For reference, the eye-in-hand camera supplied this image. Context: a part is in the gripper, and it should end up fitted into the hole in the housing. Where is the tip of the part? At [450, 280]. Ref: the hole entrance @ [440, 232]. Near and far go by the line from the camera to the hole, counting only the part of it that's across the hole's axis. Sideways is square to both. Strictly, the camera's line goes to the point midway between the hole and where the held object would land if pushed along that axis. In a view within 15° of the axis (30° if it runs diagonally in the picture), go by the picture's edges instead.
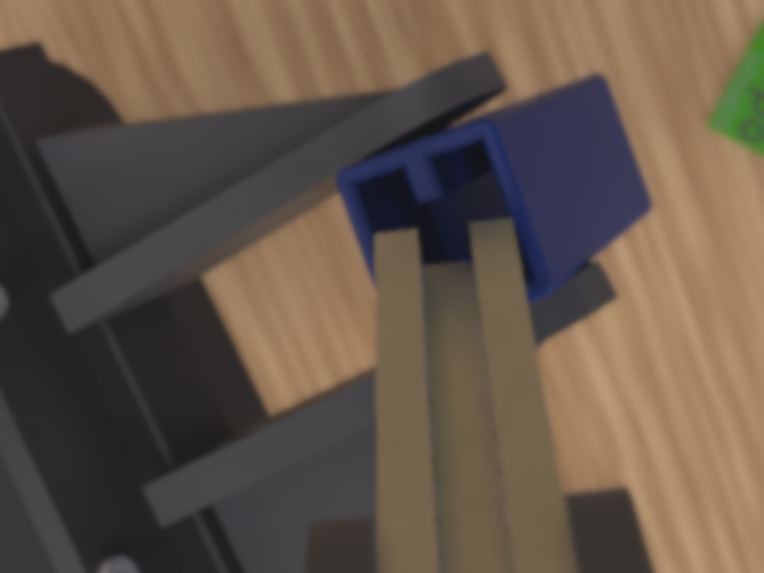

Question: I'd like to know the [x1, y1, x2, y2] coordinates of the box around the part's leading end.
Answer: [385, 224, 512, 335]

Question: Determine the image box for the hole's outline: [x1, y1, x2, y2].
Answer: [357, 146, 526, 316]

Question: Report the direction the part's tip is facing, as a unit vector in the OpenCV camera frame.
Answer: [-0.03, -0.40, 0.92]

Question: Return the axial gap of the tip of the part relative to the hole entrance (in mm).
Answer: 4.3

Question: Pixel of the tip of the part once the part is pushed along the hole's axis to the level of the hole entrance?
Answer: [466, 269]

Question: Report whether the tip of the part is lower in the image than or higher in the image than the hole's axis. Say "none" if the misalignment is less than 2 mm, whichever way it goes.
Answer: lower

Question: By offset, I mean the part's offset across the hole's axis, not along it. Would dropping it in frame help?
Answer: No

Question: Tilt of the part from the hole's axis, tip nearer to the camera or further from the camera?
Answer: further

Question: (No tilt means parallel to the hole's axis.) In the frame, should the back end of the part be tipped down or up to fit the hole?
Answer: up

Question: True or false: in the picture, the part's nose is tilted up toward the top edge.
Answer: True

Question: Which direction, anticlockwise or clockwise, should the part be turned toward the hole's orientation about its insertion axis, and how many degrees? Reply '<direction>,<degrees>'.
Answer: anticlockwise,18.2

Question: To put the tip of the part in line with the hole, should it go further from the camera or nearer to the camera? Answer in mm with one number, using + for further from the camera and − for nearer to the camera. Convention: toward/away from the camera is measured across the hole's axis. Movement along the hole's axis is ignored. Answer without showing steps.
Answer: 0.3
